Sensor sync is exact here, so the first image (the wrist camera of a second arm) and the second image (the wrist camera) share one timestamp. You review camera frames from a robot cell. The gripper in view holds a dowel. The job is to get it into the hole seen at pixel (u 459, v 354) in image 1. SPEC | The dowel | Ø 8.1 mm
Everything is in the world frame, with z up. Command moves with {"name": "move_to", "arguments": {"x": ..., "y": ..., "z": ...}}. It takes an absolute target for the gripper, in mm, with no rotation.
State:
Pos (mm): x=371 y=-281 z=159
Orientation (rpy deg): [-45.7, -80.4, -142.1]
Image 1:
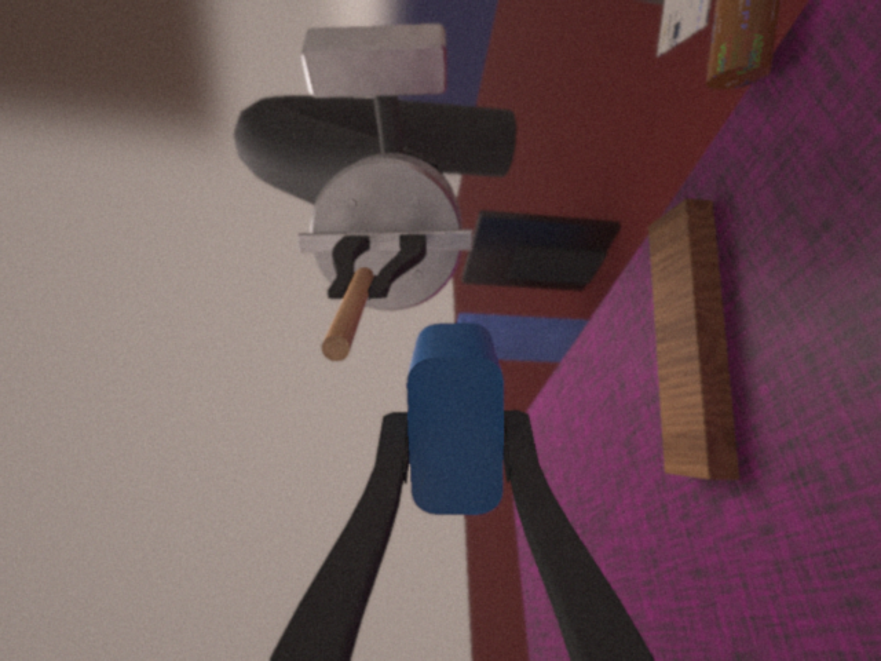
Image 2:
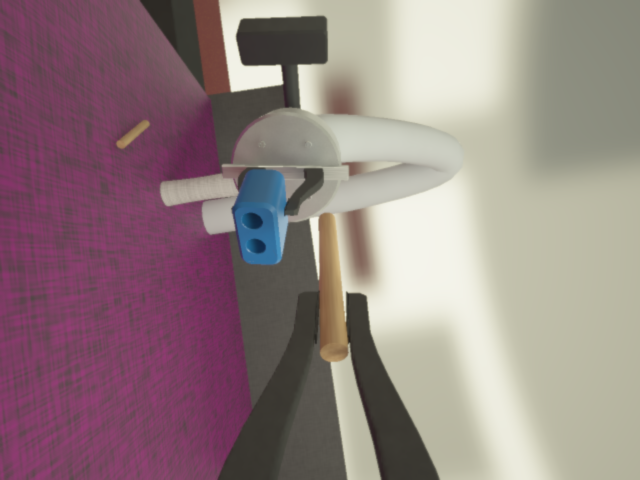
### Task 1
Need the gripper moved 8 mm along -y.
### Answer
{"name": "move_to", "arguments": {"x": 371, "y": -289, "z": 159}}
